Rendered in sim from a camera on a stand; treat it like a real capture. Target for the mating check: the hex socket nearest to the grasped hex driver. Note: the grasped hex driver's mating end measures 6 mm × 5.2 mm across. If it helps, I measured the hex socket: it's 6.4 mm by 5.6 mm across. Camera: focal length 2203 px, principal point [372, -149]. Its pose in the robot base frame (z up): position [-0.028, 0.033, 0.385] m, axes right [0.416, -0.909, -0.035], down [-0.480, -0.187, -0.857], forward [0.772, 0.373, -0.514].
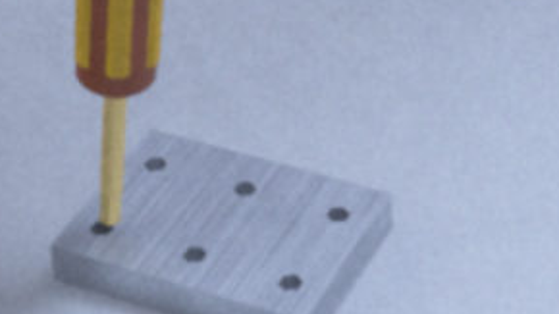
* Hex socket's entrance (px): [102, 227]
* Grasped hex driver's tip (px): [110, 218]
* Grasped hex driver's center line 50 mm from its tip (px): [116, 69]
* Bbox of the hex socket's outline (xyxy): [90, 219, 113, 234]
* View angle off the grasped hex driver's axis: 46°
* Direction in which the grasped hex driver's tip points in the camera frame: [-0.10, 0.82, 0.56]
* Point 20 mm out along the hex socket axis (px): [94, 166]
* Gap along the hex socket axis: 3 mm
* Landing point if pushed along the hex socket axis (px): [111, 227]
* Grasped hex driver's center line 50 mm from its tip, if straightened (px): [90, 61]

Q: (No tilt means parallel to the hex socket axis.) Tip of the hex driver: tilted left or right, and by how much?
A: Left by 7°

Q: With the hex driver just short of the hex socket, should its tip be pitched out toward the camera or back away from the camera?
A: Out toward the camera

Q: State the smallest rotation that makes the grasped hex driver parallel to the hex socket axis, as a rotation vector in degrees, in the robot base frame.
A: [-8, 0, 0]

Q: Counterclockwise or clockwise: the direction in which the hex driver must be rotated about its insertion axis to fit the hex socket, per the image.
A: clockwise

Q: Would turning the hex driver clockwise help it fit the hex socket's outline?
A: Yes.

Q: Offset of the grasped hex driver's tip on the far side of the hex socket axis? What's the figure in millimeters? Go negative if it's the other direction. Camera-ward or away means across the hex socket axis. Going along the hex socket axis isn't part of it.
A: 0

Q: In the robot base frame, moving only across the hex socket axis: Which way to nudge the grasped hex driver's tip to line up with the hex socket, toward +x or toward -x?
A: -x

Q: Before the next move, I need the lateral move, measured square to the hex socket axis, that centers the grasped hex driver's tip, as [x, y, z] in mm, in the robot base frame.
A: [-0.9, 2.2, 0.0]

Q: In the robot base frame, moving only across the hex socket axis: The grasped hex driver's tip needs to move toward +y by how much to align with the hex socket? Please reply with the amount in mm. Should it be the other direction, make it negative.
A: +2

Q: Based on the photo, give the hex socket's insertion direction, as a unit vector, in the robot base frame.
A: [0.00, 0.00, -1.00]
